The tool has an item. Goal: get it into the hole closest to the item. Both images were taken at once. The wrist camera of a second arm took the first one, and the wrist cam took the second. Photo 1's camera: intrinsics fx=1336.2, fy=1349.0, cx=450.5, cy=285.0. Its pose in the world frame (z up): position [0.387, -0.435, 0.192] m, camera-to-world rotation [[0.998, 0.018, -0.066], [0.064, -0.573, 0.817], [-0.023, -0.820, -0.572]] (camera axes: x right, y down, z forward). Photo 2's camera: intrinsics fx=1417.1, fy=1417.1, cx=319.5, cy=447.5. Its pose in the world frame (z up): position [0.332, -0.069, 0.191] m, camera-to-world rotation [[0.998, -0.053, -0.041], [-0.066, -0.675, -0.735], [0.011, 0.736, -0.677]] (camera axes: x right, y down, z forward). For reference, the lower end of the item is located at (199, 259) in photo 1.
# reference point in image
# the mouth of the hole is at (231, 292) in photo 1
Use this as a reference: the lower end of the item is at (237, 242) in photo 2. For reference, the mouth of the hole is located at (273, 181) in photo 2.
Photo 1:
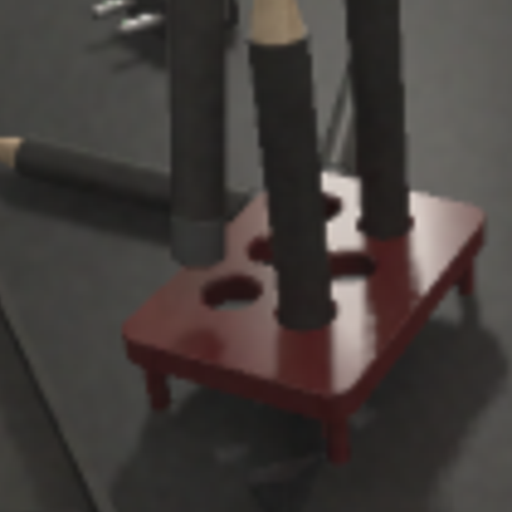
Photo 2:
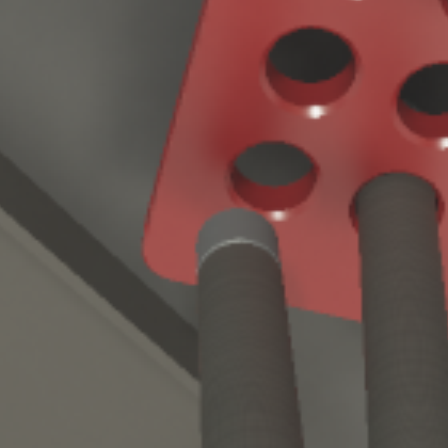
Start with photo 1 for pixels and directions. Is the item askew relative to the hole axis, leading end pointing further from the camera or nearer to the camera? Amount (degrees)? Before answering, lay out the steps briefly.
If it were straight, the item would be seen about 57° from end-on
It's seen about 66° from end-on
Its back end leans 66 - 57 = 9° further from the camera, so its leading end points nearer to the camera
=> 9° nearer
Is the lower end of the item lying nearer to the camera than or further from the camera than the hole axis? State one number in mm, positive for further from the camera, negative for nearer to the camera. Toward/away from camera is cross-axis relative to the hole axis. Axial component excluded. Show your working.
Photo 1: leading end at (199, 259), hole at (231, 292)
Photo 2: leading end at (237, 242), hole at (273, 181)
Let g be the gap along the axis, d the offset away from photo 1's camera, and s the offset to the right in photo 1
s ≈ -5.9 mm
In photo 1 it looks 7.9 mm out along the axis: 0.83 g + 0.56 d + 0.01 s = 7.9
In photo 2 it looks 8.8 mm out along the axis: 0.6 g - 0.74 d - 0.31 s = 8.8
Solving: g = 10.3 mm, d = -1.1 mm
=> -1.1
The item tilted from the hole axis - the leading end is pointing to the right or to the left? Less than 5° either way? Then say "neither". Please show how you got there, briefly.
Leading end at (199, 259)
50 mm back along its center line: (198, 29)
If it were straight, that would be at (165, 45)
The difference has a component of 34.6 px to the right
At about 5.11 px/mm, that's 34.6 / 5.11 = 6.8 mm
Its back end leans asin(6.8 / 50) = 8° that way, so its leading end points to the left
=> Left
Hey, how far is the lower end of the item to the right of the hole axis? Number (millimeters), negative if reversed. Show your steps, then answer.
Leading end at (199, 259), hole at (231, 292)
Gap along the axis ≈ 10.3 mm
Pushed straight in, it lands at (205, 298)
Its miss has a component of 27.1 px to the left
Scale that way ≈ 4.57 px/mm
Offset = 27.1 / 4.57 = 5.9 mm
=> -5.9
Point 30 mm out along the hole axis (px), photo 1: (214, 174)
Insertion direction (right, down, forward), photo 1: [0.02, 0.82, 0.57]
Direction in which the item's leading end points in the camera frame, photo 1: [-0.07, 0.91, 0.41]
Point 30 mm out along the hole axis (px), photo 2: (271, 318)
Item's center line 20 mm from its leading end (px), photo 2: (242, 313)
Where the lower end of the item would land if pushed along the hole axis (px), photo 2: (238, 197)
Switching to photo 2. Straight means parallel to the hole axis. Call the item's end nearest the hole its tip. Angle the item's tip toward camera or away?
toward
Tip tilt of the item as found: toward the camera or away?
As found, the tip is tilted 12° away from the camera.
